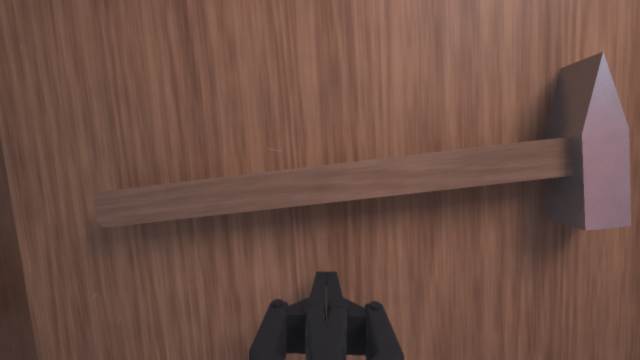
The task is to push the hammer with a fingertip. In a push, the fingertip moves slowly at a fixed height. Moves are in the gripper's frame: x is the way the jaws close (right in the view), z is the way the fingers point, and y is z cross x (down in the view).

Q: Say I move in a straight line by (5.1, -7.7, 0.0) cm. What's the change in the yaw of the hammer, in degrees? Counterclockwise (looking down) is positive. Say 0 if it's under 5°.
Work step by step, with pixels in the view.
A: The push goes from (326, 285) to (424, 146).
In the view, it goes mostly up.
The center of mass is at (539, 163).
The push's line passes left of the center of mass.
Pushing up, left of the center of mass, turns it clockwise.
Answer: -22

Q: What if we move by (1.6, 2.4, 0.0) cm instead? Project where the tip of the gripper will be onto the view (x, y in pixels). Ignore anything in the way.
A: (354, 327)
